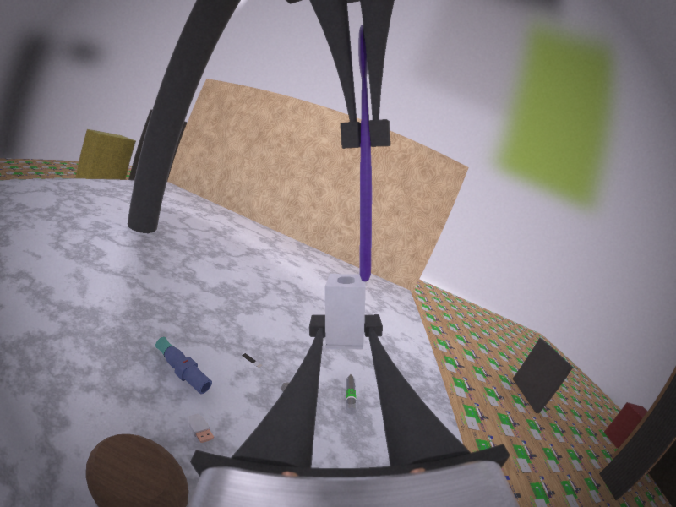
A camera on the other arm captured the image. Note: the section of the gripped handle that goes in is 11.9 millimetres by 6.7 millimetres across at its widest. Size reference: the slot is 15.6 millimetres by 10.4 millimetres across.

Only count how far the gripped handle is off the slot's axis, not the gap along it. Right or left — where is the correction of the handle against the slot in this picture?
Left

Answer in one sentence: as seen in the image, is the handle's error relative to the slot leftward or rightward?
Its error is rightward.

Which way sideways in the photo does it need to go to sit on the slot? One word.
left
